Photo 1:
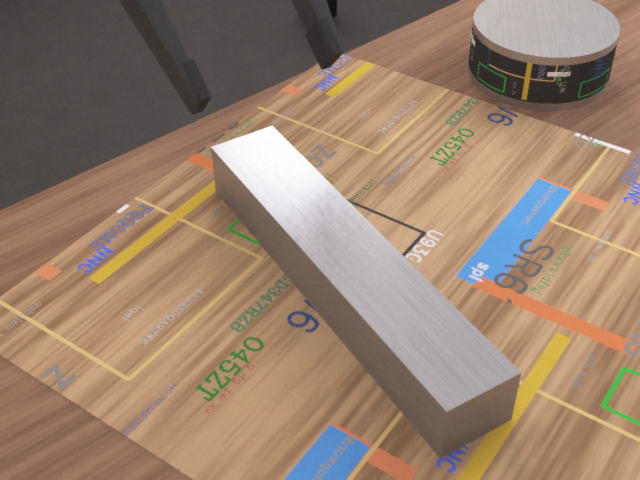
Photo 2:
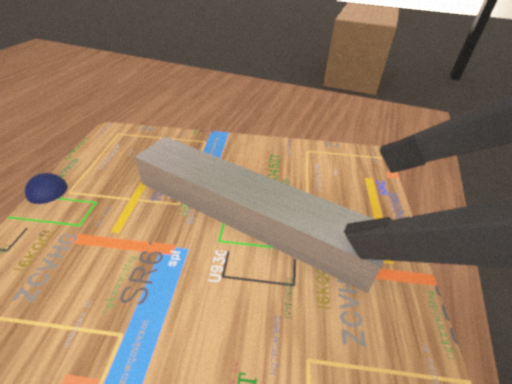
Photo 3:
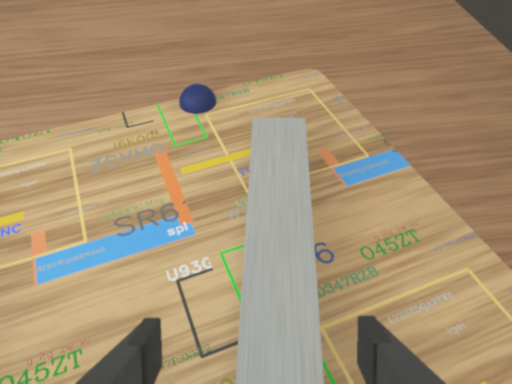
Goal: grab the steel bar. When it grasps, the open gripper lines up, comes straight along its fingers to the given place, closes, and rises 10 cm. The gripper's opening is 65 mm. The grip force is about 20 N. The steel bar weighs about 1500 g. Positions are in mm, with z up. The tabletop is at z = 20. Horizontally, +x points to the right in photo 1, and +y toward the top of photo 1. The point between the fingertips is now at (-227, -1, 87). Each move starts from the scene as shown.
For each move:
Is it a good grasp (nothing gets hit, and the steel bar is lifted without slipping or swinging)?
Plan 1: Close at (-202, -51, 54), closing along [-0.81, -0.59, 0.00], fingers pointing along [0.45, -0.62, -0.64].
No
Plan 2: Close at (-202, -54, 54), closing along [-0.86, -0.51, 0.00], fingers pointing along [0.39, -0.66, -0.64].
No
